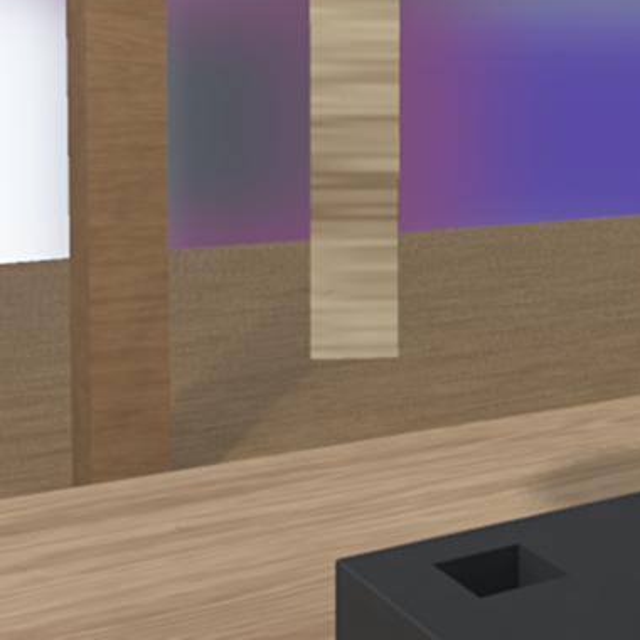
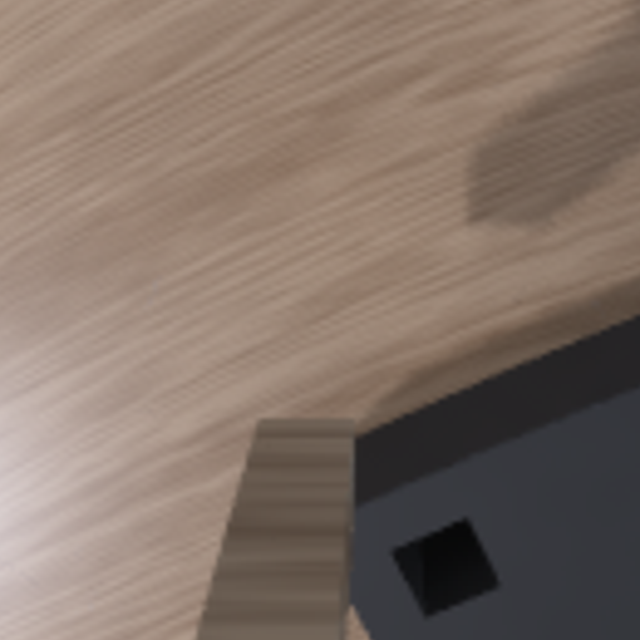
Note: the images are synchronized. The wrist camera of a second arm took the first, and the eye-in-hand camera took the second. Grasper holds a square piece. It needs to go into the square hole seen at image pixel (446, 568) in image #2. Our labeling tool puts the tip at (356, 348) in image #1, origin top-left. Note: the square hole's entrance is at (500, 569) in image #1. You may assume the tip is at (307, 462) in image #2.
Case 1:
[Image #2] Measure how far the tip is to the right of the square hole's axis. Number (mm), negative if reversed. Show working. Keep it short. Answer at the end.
Tip at (307, 462), square hole at (446, 568)
Gap along the axis ≈ 27.3 mm
Pushed straight in, it lands at (317, 404)
Its miss has a component of 130.8 px to the left
Scale that way ≈ 5.76 px/mm
Offset = 130.8 / 5.76 = 22.7 mm
So: -22.7

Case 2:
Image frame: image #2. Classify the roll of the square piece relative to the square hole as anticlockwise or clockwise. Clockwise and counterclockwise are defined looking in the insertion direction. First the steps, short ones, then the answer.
Across its tip, its midline runs from (260, 463) to (354, 462)
Matched to the square hole, that would run from (265, 482) to (349, 443)
So it's rolled about 26° clockwise
So: clockwise

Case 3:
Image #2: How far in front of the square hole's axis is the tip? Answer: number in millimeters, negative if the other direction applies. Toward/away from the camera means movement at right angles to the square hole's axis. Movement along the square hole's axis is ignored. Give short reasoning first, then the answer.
Image #2: tip at (307, 462), square hole at (446, 568)
Image #1: tip at (356, 348), square hole at (500, 569)
Let g be the gap along the axis, d the offset away from image #2's camera, and s the offset to the right in image #2
s ≈ -22.7 mm
In image #2 it looks -17.8 mm out along the axis: 0.44 g + 0.89 d + 0.11 s = -17.8
In image #1 it looks 36.3 mm out along the axis: 0.93 g - 0.37 d + 0.02 s = 36.3
Solving: g = 27.3 mm, d = -30.7 mm
So: 30.7
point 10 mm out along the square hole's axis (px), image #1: (501, 505)
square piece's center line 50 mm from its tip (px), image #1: (356, 51)
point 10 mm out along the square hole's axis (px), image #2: (448, 594)
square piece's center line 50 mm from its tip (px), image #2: (280, 626)
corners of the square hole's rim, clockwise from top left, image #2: (389, 550), (467, 517), (501, 586), (425, 618)
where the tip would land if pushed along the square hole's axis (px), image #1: (356, 506)
